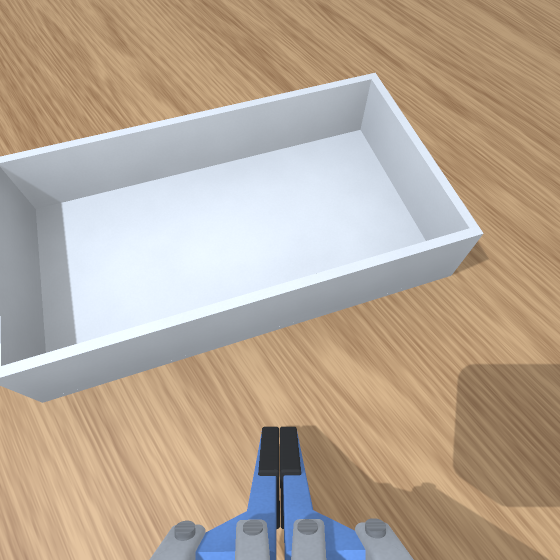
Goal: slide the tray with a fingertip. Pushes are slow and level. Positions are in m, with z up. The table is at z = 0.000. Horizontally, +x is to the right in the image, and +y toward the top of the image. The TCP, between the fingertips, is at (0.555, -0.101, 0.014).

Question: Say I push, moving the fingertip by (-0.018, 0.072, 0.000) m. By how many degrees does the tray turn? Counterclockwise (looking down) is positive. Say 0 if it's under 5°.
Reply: 0

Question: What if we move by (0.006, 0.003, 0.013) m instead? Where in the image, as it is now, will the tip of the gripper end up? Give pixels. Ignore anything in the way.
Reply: (298, 437)

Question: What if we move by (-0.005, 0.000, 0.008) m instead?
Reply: (263, 447)
